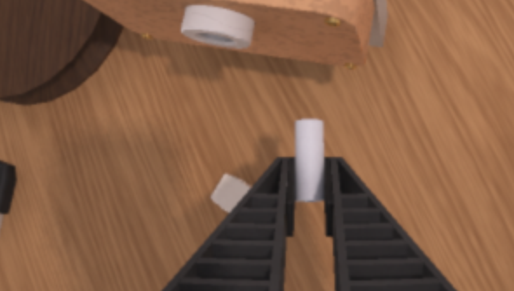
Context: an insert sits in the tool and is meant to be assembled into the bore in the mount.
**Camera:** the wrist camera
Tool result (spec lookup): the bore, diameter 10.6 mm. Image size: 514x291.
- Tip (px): (309, 122)
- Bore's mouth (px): (215, 39)
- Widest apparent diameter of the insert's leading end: 28 px
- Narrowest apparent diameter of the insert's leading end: 6 px
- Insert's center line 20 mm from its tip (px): (309, 192)
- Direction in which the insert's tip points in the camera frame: [-0.01, -0.95, 0.32]
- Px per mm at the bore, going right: 3.6
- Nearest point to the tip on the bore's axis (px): (202, 100)
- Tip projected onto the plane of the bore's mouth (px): (319, 62)

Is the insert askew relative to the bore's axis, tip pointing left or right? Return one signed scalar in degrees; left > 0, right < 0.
10

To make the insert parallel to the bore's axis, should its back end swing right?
No

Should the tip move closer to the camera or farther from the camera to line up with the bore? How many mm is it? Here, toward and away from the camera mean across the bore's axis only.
Unclear from this view: somewhere between 10 mm closer and 0 mm. A closer look or another angle would help.

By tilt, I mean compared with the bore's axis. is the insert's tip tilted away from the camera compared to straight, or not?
yes
